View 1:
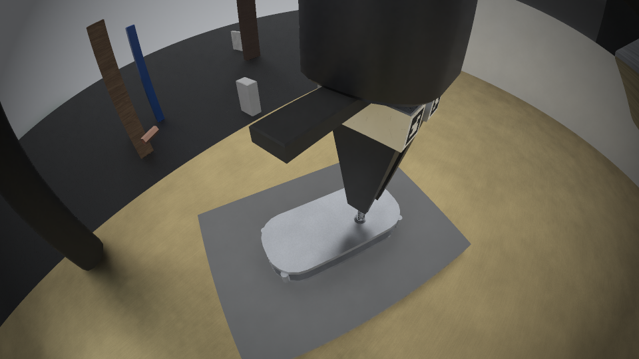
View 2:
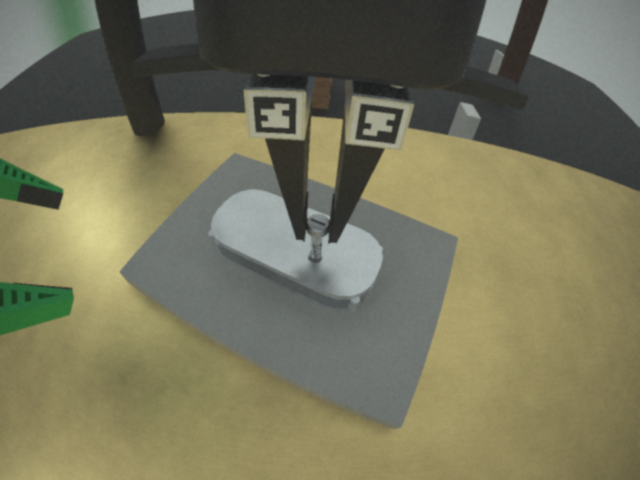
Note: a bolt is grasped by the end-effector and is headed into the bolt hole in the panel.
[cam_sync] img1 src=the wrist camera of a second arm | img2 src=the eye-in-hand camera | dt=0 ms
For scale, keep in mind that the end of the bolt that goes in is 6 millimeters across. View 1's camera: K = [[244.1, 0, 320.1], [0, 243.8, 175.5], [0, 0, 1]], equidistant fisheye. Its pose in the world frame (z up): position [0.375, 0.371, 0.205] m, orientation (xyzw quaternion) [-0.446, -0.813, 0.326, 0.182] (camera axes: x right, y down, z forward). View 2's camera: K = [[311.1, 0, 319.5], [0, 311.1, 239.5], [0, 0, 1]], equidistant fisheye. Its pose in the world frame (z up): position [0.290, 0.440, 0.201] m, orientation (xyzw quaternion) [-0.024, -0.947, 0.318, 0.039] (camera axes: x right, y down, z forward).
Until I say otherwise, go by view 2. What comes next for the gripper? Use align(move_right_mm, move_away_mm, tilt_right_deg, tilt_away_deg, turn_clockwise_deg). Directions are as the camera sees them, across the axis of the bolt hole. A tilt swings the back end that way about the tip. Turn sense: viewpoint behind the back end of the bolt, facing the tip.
align(0.0, 0.0, 0, 0, 0)
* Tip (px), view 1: (360, 217)
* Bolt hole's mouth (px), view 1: (359, 219)
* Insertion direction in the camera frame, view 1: [-0.01, 0.69, 0.72]
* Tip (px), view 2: (315, 254)
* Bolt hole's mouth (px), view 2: (315, 256)
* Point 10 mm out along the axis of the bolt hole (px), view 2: (316, 246)
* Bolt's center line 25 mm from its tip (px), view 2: (317, 225)
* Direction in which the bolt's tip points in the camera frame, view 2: [-0.06, 0.60, 0.79]
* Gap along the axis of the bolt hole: 1.9 mm
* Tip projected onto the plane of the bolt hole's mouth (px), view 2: (315, 256)
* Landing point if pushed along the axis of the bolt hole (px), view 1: (359, 219)
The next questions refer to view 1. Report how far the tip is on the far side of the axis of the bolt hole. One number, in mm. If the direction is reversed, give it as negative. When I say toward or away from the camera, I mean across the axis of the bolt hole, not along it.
0.0
